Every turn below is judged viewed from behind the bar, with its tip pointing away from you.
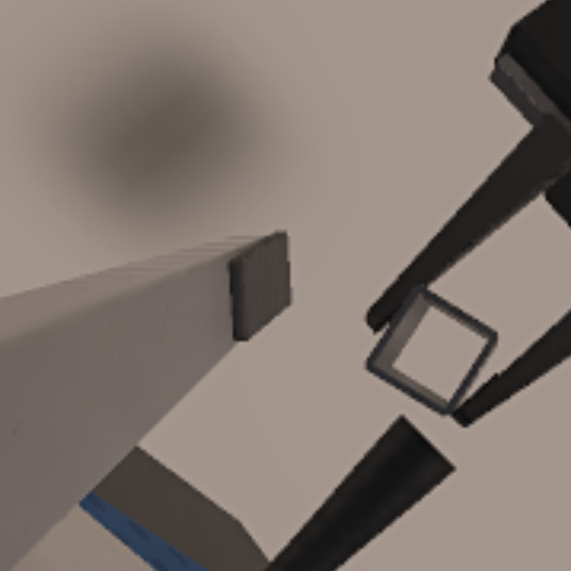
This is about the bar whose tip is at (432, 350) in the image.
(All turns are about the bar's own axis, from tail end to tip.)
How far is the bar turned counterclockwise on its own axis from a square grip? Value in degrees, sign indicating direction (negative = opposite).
-16

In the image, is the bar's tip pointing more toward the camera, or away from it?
Toward
